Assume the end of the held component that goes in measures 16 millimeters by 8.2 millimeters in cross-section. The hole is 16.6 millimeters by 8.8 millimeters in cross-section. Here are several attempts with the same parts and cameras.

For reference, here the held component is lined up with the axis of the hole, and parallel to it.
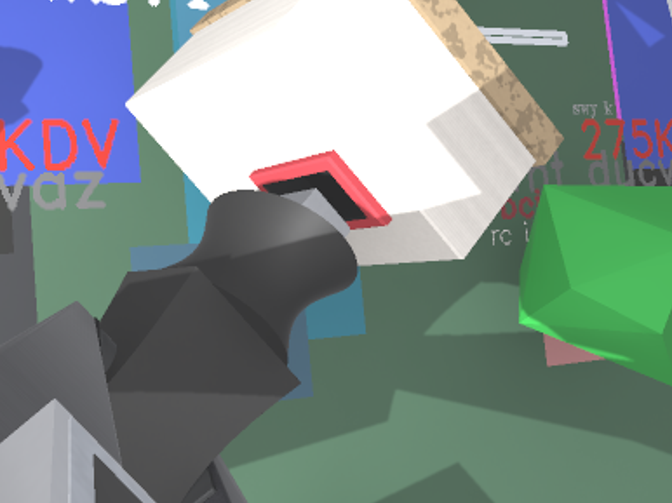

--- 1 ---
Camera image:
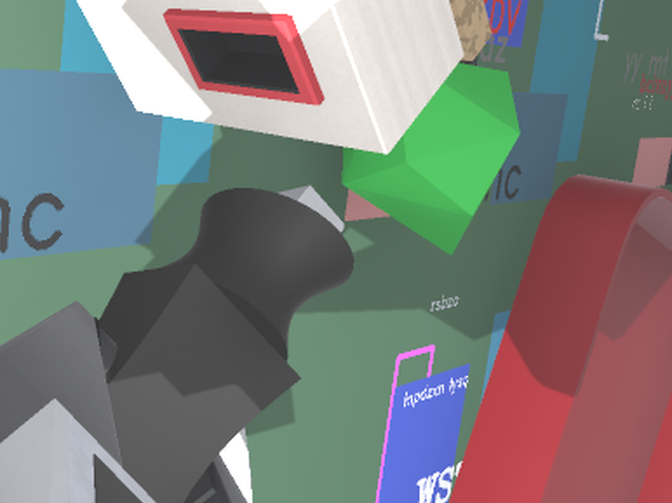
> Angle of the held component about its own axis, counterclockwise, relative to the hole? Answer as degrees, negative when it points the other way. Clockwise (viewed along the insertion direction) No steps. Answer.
+25.3
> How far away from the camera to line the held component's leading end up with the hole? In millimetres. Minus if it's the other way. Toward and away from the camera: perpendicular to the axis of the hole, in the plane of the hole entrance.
-21
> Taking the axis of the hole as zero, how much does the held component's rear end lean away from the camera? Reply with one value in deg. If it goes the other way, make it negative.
0.0
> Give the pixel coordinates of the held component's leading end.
(295, 210)
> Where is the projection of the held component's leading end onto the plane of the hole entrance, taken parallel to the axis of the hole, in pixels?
(296, 210)

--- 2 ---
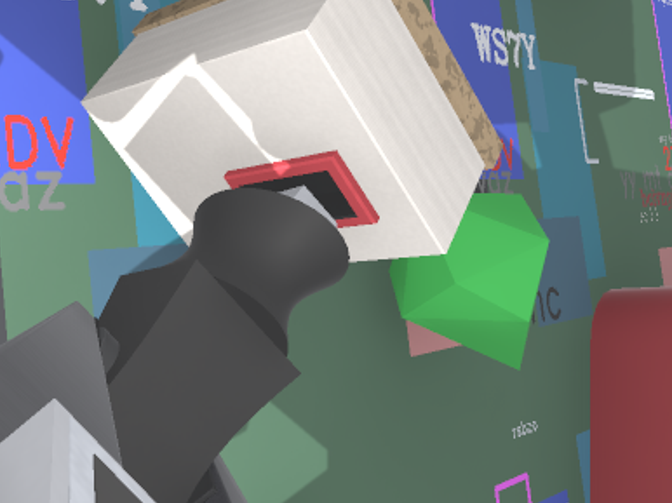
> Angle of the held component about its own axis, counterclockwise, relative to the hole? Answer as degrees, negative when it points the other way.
+11.6
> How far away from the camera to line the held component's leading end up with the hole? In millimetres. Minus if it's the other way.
0
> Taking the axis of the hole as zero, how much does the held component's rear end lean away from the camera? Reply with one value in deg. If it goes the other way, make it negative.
+6.3
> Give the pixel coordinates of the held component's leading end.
(288, 212)
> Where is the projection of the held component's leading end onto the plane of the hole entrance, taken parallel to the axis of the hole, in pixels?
(295, 201)

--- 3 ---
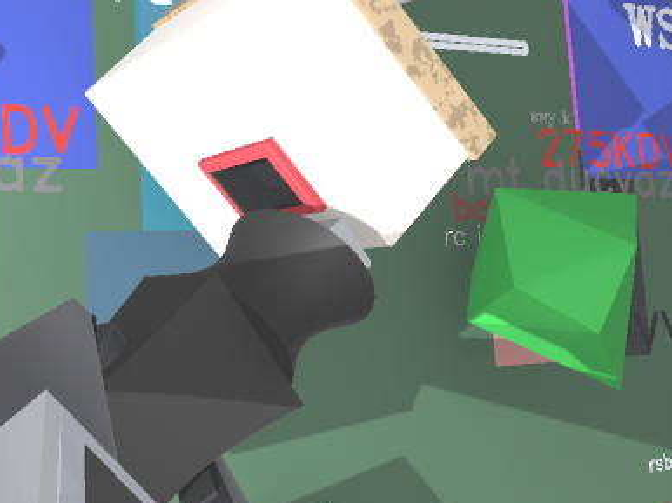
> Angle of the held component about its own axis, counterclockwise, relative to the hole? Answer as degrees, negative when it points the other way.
0.0
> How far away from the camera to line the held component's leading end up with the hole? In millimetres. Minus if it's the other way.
+3
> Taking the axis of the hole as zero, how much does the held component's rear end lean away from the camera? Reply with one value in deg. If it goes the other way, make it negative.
-2.3
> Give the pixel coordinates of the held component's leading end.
(325, 243)
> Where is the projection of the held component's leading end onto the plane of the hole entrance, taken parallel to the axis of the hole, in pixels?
(327, 240)

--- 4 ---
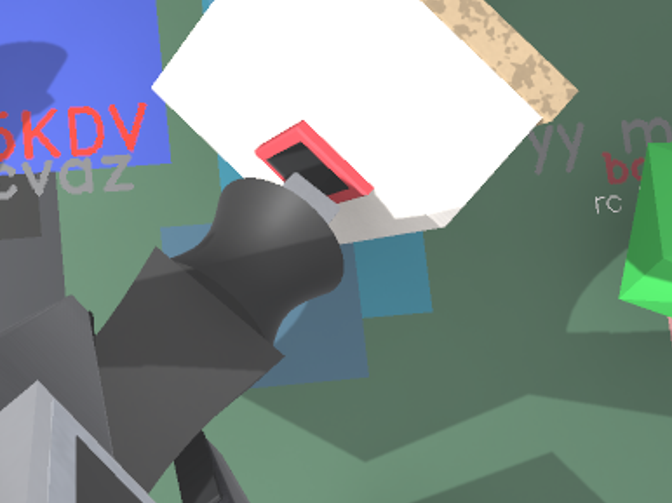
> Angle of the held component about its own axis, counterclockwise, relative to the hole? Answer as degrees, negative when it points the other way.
+13.0
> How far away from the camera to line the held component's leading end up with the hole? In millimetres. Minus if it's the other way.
-2
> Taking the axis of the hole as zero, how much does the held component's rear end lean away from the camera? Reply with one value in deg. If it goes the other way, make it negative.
-8.6
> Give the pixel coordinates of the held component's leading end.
(304, 208)
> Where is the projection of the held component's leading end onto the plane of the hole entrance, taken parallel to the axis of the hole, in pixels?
(320, 192)

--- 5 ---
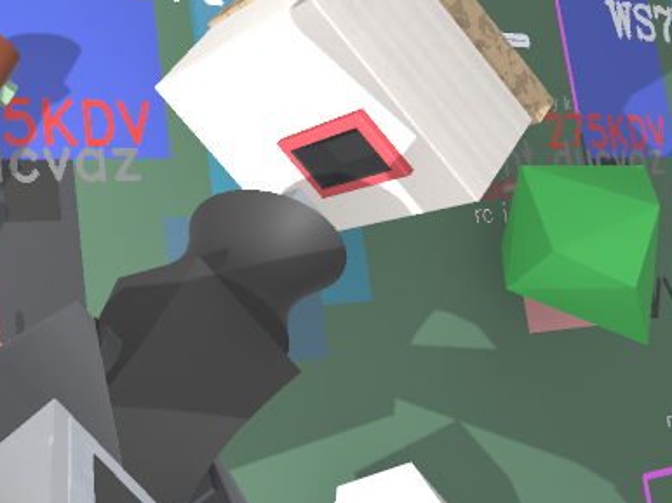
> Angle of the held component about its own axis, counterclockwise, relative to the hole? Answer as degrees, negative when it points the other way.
0.0
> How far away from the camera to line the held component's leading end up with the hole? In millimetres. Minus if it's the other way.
+5
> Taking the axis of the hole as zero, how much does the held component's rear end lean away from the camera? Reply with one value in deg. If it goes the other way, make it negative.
-2.7
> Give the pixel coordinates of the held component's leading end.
(283, 216)
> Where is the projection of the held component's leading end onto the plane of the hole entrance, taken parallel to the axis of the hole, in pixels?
(343, 140)
